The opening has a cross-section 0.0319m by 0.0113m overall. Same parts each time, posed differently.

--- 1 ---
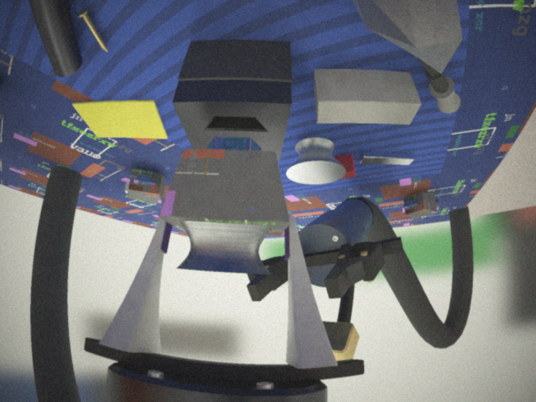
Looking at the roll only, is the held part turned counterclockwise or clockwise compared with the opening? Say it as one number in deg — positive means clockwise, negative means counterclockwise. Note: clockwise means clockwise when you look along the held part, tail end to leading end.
0
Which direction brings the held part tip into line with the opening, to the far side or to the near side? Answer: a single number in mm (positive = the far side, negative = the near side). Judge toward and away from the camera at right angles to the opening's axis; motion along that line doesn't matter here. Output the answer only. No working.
0.0
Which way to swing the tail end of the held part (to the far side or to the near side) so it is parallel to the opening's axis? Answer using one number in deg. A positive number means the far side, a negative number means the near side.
0
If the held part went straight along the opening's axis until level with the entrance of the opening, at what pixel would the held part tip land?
[235, 124]
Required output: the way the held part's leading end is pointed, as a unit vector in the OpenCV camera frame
[0.02, -0.96, 0.30]

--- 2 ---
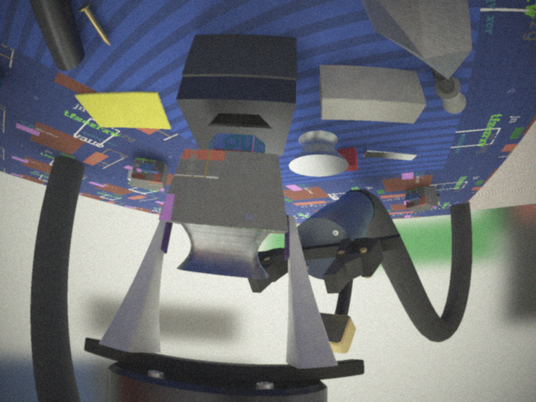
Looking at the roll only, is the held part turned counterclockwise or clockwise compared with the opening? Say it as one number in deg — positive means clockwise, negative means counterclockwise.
-2
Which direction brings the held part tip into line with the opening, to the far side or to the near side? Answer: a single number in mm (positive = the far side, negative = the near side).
4.5
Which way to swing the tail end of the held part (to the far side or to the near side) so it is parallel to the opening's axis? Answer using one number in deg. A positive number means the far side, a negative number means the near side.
-4
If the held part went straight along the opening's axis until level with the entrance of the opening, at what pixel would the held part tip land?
[238, 115]
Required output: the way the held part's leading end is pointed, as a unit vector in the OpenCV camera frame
[0.07, -0.98, 0.17]

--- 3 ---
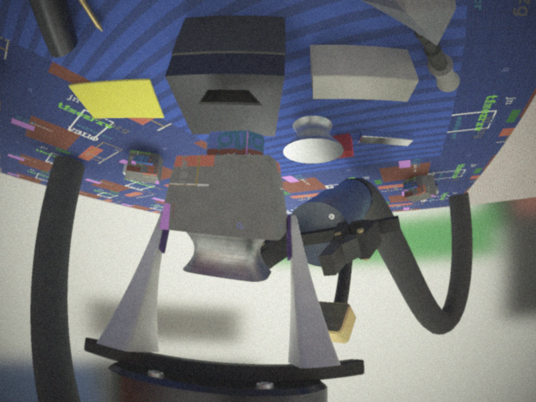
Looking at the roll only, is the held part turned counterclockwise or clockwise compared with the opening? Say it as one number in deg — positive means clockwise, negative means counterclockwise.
-13
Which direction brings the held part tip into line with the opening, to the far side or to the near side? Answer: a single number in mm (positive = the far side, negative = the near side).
5.6
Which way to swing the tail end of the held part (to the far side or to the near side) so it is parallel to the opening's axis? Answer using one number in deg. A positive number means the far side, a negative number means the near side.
-15
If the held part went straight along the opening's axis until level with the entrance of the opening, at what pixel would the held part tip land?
[236, 91]
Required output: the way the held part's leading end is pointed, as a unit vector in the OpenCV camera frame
[0.04, -1.00, -0.02]

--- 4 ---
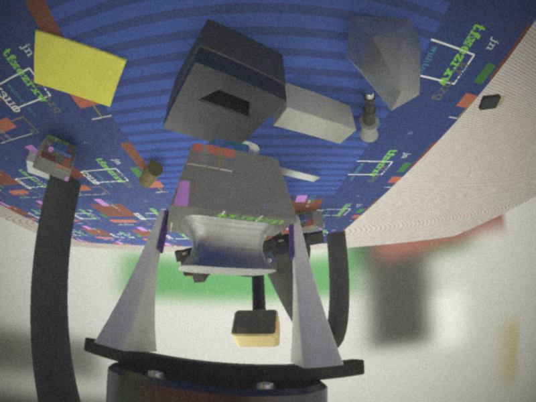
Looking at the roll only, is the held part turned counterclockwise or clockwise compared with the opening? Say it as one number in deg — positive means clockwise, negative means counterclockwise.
-11
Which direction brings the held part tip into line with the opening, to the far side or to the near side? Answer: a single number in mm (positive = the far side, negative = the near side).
-1.6
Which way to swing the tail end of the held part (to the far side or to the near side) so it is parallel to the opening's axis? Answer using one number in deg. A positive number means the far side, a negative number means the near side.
2
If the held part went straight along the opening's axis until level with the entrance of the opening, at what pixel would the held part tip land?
[232, 105]
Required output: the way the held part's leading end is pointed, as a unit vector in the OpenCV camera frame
[-0.04, -0.91, 0.41]

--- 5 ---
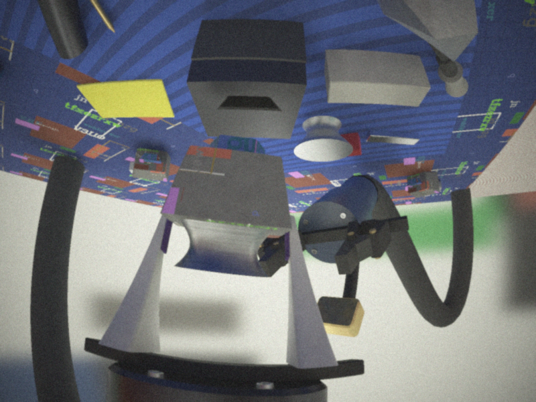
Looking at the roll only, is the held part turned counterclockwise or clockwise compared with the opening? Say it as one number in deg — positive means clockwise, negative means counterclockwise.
5
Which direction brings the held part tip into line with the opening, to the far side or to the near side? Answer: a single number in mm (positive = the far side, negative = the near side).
-2.5
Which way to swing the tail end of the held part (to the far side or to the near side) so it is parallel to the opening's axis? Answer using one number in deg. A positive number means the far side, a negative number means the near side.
4
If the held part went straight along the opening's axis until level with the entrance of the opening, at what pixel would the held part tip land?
[241, 105]
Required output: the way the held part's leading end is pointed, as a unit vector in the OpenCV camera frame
[0.09, -0.96, 0.27]

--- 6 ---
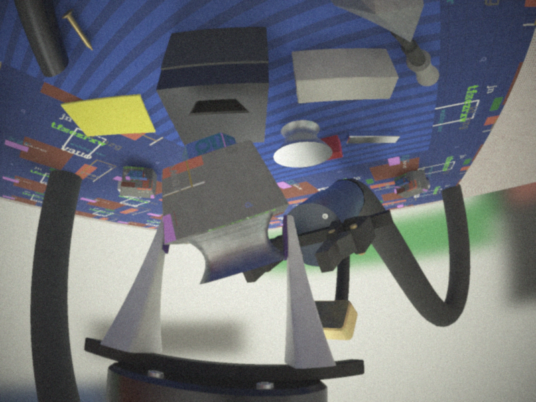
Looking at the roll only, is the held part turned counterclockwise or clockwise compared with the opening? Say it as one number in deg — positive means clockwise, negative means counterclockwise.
-3
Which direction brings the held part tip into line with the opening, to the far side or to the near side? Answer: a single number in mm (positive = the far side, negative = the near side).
2.8
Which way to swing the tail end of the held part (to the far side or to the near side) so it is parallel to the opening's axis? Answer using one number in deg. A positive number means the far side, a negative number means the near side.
-2
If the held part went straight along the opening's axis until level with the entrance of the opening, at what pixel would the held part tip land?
[208, 103]
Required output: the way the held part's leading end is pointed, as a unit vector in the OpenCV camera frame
[-0.32, -0.94, 0.16]
